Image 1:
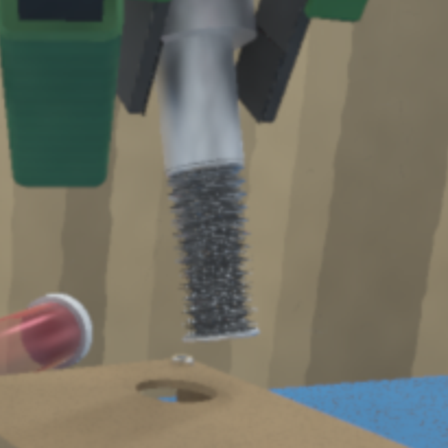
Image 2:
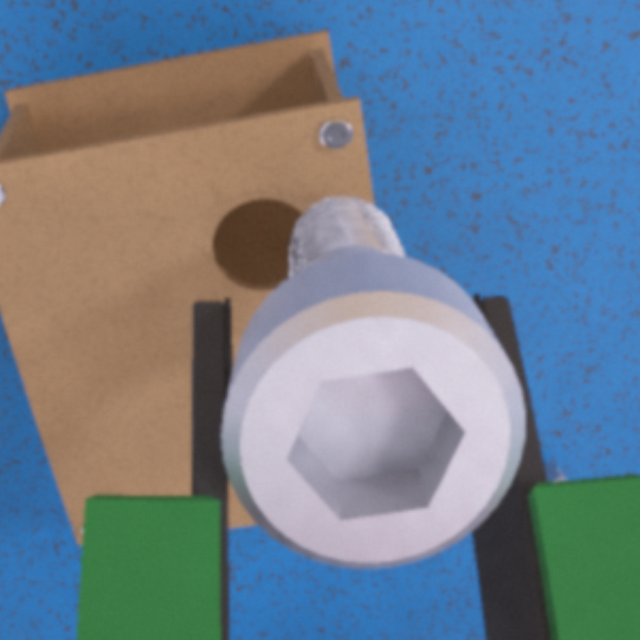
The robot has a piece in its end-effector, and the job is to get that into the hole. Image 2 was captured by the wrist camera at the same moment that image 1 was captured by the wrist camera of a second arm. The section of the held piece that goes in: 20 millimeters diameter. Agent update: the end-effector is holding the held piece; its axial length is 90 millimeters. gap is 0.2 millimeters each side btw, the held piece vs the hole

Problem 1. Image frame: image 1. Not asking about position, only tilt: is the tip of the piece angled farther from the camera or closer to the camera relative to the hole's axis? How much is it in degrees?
Closer, 10 degrees
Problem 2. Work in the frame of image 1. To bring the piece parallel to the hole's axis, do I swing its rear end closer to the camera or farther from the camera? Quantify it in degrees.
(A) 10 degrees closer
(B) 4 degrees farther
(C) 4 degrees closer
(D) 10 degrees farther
A
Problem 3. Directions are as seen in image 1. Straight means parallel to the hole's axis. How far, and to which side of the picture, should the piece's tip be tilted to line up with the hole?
11° to the left
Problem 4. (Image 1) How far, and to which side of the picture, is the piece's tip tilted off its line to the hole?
11° to the right
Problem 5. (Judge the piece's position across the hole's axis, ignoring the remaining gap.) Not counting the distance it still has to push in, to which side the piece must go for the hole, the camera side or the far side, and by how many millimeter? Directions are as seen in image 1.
To the camera side, 11 mm.
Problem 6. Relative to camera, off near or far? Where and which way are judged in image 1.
Far
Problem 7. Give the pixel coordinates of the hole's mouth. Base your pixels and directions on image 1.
x=176, y=390
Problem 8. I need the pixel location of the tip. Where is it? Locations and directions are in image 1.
x=221, y=338
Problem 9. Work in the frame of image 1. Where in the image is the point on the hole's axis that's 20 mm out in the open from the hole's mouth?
x=183, y=310
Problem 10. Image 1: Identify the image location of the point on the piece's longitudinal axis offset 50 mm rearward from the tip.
x=201, y=135
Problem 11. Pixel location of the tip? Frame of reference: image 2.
x=343, y=246
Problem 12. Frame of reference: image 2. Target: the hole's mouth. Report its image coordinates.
x=263, y=245
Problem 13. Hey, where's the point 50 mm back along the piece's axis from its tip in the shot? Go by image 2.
x=357, y=327
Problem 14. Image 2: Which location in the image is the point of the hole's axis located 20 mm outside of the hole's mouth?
x=269, y=296
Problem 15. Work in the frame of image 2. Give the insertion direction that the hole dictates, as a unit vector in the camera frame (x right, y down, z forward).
[0.05, -0.35, 0.94]
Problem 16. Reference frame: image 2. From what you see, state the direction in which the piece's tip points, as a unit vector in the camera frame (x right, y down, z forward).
[0.15, -0.11, 0.98]
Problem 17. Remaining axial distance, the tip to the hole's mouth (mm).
11 mm
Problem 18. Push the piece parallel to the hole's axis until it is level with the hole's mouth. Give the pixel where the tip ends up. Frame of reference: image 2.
x=335, y=220
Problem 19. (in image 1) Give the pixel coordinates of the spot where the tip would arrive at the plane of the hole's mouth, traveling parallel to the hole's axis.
x=216, y=382
